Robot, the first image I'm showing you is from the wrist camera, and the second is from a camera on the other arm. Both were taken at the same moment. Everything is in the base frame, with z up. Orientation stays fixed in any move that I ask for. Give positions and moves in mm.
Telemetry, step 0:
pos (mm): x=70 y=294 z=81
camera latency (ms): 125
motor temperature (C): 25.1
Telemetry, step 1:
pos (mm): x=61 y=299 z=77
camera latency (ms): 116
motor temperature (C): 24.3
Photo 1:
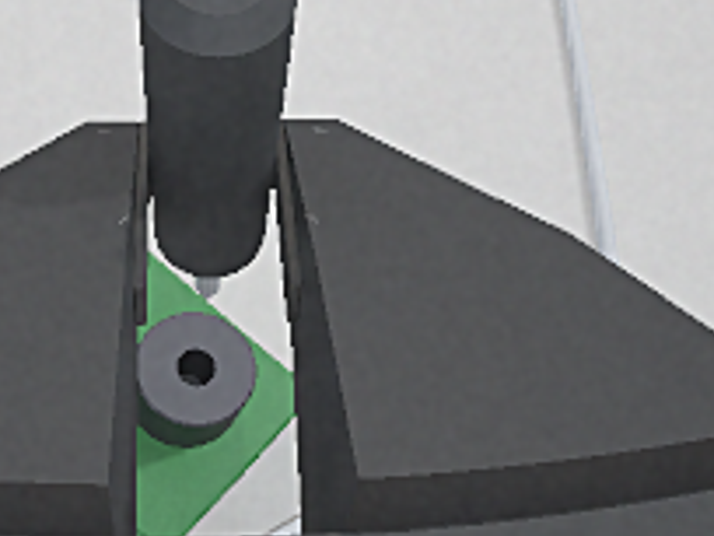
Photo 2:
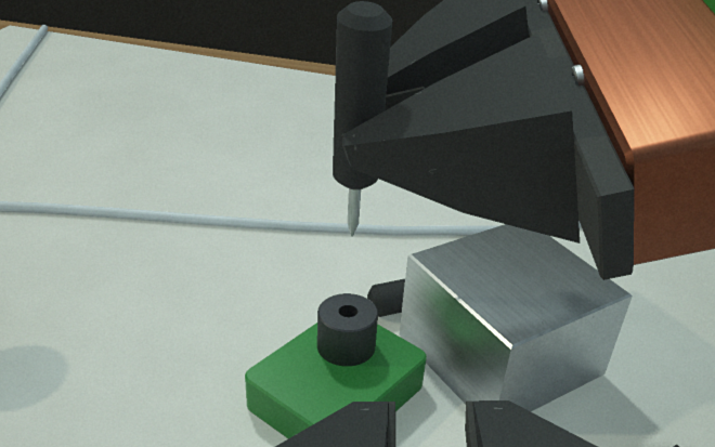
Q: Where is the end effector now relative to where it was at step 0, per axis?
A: x=-9 y=5 z=-4

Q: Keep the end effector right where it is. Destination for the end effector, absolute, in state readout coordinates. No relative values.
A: x=61 y=299 z=77

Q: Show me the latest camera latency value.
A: 116 ms
